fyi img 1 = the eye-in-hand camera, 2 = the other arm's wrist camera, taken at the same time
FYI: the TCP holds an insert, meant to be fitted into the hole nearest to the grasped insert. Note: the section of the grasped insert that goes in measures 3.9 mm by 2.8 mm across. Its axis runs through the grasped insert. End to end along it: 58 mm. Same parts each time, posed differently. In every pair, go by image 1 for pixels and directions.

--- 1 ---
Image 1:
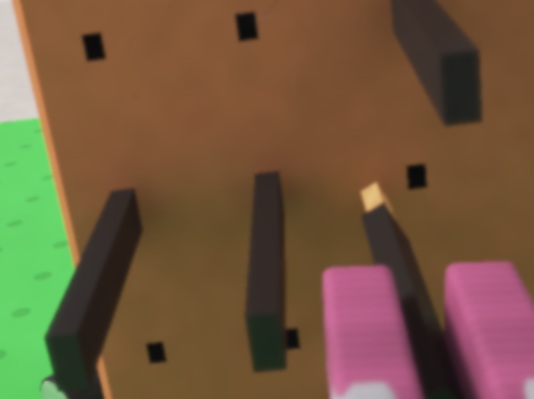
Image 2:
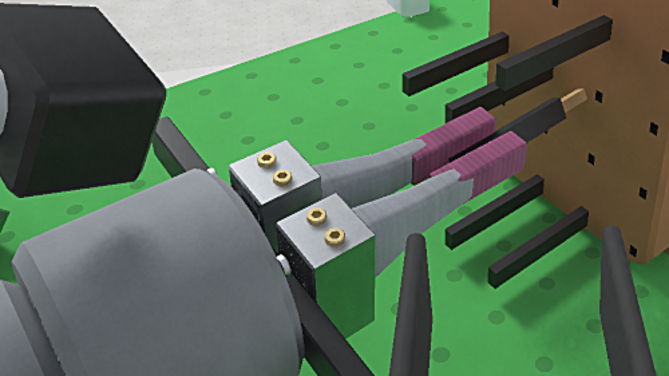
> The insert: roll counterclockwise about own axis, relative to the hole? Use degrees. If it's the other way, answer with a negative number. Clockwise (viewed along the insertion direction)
26
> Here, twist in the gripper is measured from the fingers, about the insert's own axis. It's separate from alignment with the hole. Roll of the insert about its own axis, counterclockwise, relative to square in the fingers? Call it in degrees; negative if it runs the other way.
31
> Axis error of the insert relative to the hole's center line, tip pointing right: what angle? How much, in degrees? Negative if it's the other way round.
-1
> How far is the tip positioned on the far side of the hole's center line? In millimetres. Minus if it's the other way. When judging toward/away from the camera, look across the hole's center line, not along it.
0.9
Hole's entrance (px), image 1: [416, 176]

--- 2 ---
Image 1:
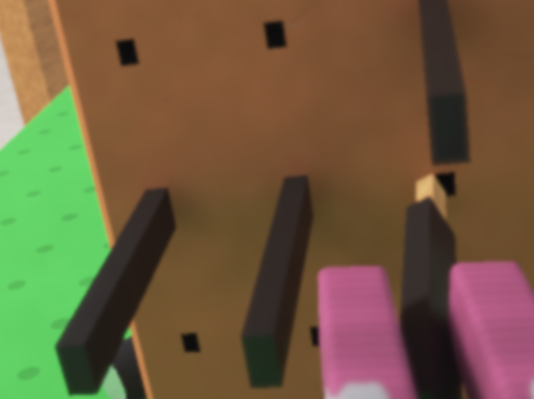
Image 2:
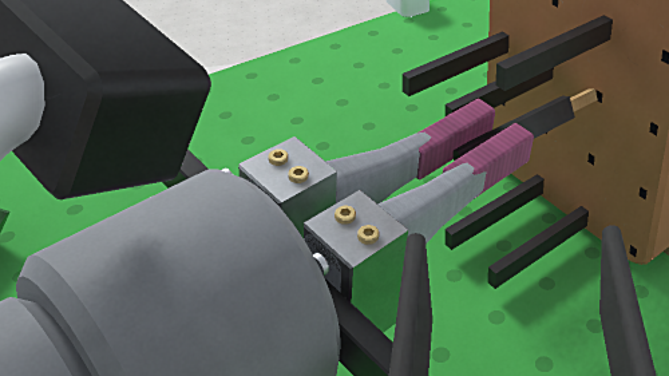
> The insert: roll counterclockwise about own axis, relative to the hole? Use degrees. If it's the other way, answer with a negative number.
26
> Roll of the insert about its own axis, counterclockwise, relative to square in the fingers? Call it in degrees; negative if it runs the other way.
31
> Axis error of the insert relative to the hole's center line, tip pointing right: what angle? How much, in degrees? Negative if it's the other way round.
2
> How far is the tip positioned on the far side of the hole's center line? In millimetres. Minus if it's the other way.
0.1
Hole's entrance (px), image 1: [445, 184]

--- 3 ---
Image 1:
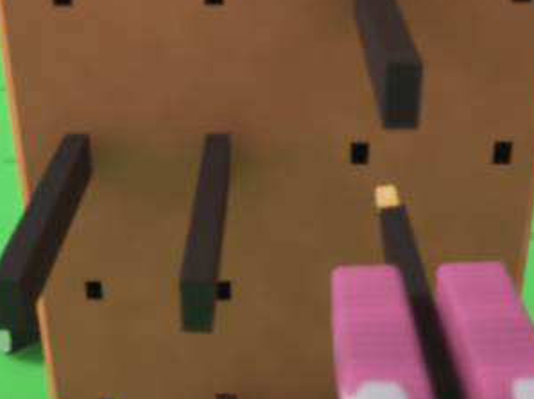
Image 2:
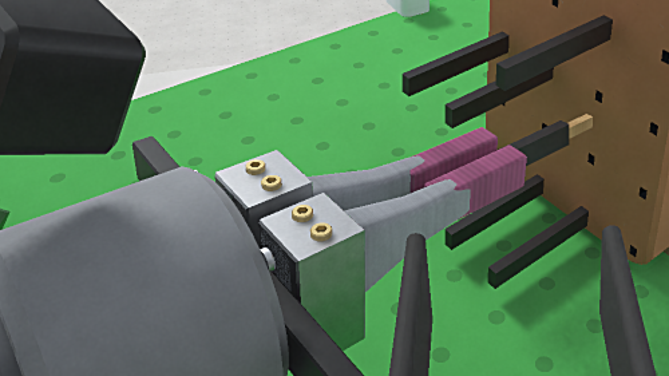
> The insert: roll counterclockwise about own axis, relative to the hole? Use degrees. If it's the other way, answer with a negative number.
8
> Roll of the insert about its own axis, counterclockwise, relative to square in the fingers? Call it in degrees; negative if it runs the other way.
6
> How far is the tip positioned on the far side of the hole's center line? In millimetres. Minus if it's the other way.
4.7
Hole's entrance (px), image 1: [359, 153]

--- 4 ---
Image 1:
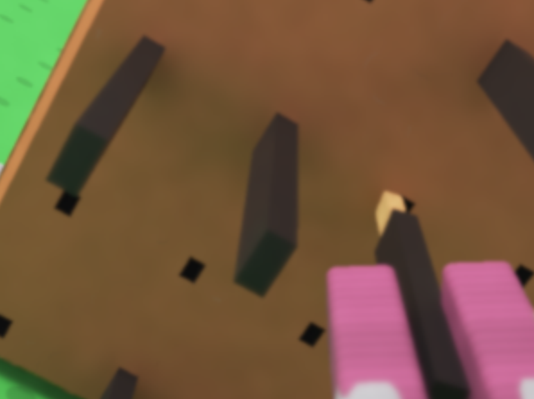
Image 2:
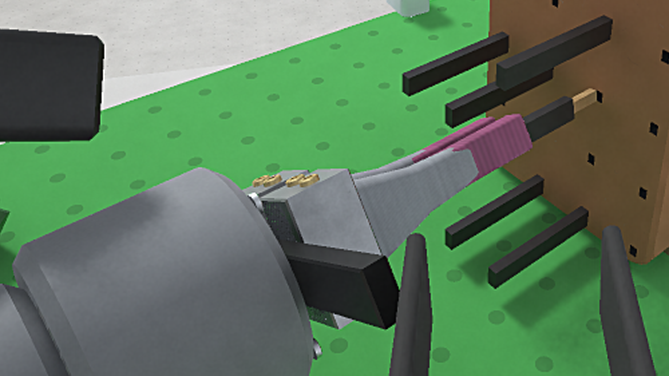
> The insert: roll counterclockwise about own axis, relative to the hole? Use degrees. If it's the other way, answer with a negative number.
12
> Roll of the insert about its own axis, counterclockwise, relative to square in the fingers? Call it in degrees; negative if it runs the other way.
-21
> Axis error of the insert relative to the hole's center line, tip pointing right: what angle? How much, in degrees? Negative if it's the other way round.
0
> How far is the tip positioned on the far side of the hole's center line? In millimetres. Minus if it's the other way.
-1.4
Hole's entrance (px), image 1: [400, 209]
